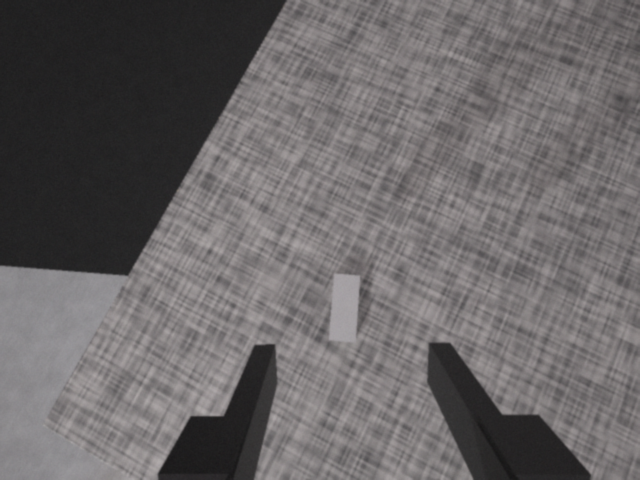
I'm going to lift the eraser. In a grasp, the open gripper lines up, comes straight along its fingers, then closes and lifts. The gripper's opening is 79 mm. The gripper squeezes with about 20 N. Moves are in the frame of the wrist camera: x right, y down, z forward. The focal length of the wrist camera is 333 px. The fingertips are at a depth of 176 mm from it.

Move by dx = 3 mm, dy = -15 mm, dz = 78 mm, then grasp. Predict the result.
It's held firmly, and lifts cleanly.

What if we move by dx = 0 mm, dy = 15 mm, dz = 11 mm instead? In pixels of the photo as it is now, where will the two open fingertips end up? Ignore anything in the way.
[279, 381] and [420, 380]

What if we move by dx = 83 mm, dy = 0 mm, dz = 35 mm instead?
[414, 342] and [541, 340]
